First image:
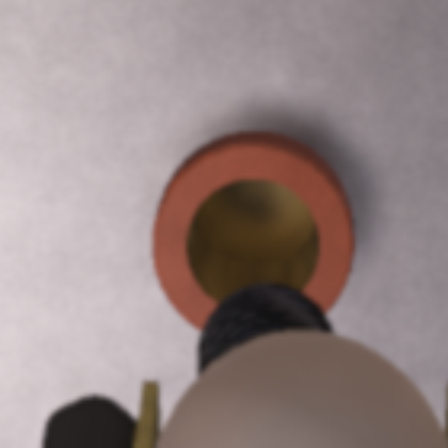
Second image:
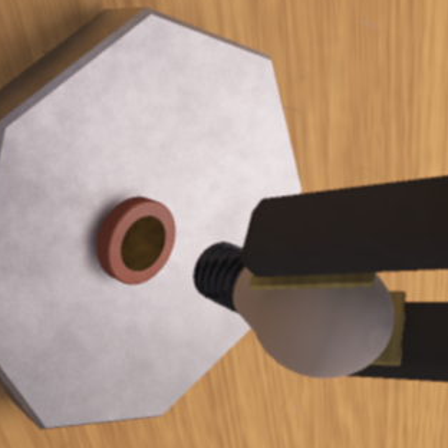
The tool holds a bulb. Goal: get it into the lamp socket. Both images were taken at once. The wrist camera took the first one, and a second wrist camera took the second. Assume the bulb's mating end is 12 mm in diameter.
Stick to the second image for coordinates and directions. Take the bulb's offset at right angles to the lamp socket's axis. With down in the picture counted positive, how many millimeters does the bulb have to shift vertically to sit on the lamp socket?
0.9 mm
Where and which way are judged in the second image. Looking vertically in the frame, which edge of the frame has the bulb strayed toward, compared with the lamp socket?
The top edge
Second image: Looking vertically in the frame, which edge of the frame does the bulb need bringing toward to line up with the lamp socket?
The bottom edge
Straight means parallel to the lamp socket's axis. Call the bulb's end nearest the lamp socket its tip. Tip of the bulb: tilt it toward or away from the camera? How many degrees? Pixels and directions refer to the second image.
Toward, 8.2°
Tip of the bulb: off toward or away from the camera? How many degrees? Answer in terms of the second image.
Away, 8.2°
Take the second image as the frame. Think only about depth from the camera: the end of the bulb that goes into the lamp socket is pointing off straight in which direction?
Away from the camera
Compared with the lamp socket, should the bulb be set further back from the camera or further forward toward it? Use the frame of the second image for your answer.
Further back
